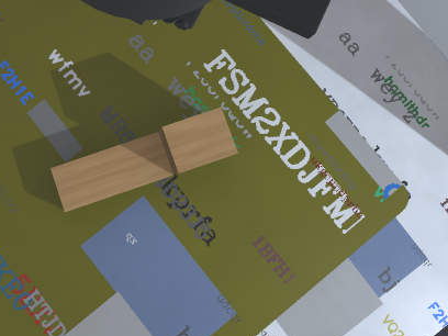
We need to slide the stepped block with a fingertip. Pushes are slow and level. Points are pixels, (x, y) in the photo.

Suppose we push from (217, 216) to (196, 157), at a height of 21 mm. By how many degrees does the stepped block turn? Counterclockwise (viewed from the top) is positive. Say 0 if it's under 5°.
20
